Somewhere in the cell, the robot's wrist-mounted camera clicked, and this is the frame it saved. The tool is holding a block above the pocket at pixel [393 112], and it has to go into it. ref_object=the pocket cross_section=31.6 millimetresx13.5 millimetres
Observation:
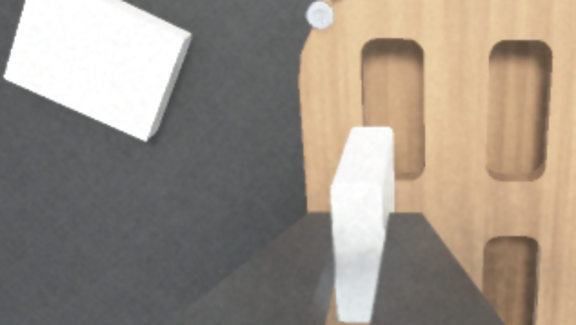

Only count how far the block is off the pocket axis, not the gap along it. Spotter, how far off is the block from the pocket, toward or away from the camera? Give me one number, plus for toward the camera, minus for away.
-14.7 mm

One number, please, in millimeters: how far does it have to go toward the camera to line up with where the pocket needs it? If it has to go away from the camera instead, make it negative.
+14.7 mm

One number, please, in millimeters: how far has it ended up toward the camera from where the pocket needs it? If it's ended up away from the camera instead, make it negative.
-14.7 mm

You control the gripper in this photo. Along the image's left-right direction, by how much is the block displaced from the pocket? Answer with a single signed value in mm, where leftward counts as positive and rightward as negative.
+1.0 mm

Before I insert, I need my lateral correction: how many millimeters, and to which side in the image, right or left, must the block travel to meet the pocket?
1.0 mm, right
